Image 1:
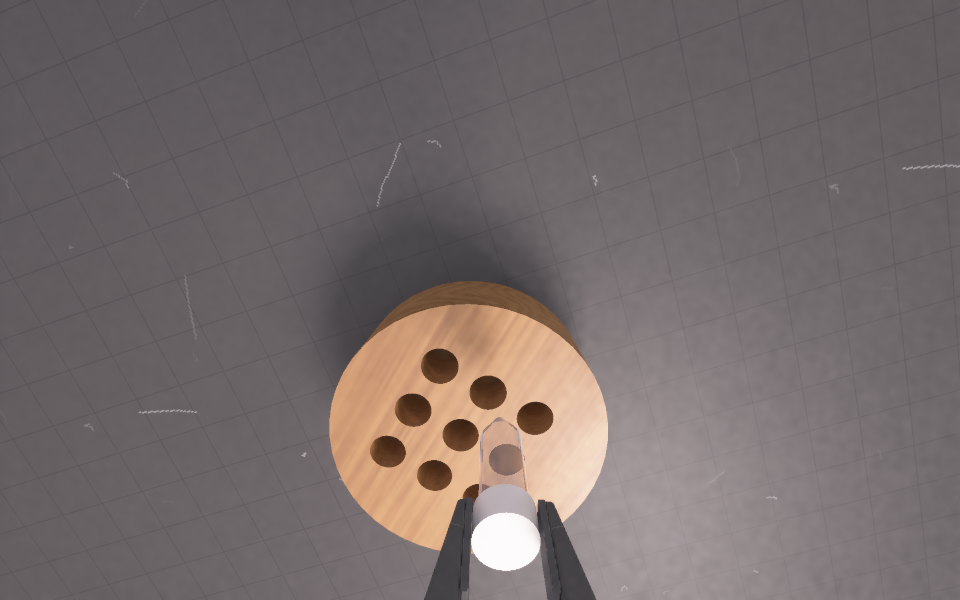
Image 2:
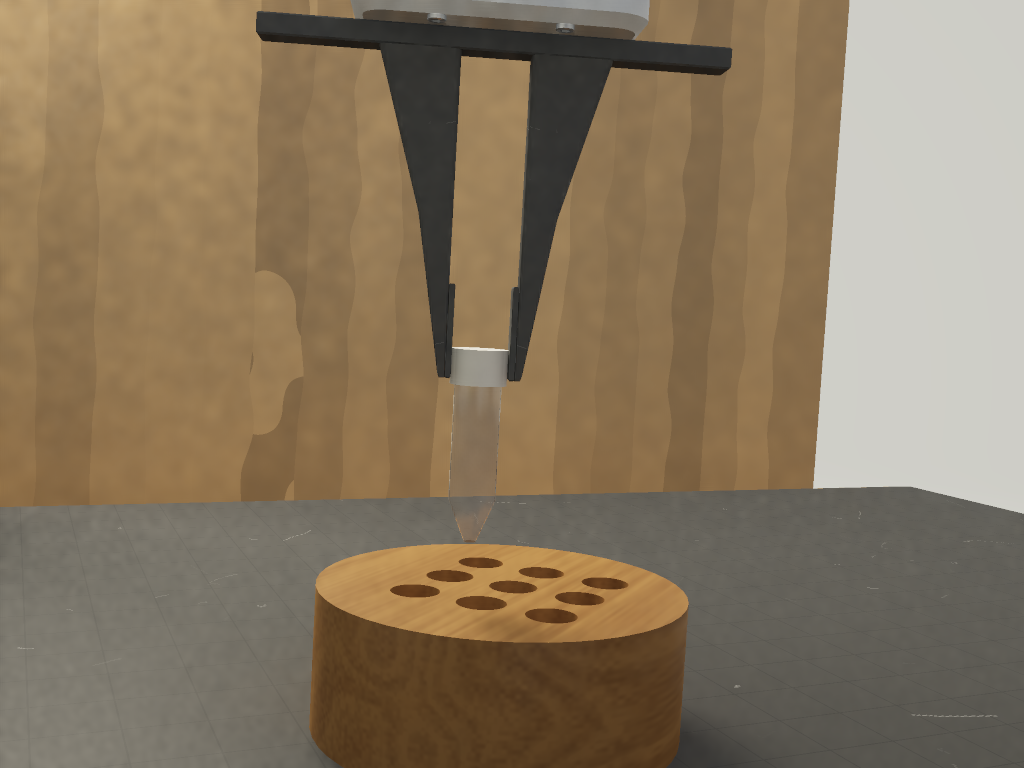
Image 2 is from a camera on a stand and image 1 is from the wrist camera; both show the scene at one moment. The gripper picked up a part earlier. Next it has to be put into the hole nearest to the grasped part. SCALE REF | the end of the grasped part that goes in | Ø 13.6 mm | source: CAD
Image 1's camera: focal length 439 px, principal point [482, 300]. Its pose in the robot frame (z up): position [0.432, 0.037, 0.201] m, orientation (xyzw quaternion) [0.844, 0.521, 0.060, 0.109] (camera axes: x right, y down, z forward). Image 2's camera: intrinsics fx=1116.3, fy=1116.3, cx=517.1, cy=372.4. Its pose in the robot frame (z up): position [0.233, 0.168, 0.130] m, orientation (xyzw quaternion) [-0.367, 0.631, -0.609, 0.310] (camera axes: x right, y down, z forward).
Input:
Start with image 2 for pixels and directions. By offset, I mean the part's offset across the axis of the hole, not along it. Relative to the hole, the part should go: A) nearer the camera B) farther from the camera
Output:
A
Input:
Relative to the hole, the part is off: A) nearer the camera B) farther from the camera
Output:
B
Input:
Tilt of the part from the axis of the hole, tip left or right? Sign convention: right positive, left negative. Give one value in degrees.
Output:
0
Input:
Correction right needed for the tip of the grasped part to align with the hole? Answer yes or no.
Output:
Yes
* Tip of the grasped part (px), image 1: [499, 421]
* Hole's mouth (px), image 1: [488, 392]
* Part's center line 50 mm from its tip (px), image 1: [505, 524]
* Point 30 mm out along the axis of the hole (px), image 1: [488, 433]
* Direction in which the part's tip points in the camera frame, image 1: [0.01, -0.25, 0.97]
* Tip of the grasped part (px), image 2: [469, 541]
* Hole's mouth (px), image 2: [481, 602]
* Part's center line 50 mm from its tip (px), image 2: [478, 368]
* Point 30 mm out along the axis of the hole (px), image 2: [487, 499]
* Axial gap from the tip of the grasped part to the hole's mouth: 17 mm
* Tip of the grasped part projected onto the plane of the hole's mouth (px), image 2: [466, 600]
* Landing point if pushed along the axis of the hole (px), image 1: [498, 398]
